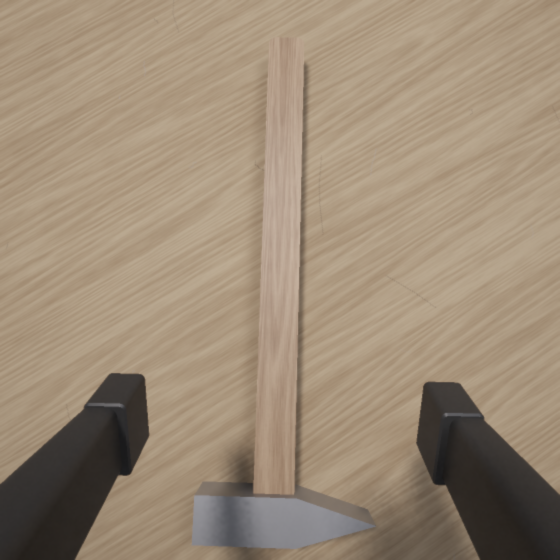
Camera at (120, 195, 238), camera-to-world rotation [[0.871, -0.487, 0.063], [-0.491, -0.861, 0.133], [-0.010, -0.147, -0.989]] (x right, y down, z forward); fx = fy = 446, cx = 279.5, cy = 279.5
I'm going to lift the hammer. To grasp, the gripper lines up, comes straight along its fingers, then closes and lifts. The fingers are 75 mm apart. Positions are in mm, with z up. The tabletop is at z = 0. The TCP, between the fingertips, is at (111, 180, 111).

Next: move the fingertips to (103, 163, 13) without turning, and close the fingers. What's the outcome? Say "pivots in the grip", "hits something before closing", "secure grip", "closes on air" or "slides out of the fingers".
secure grip

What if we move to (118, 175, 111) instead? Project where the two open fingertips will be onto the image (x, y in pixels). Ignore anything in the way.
(180, 407) and (452, 415)

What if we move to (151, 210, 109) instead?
(226, 245) and (480, 251)
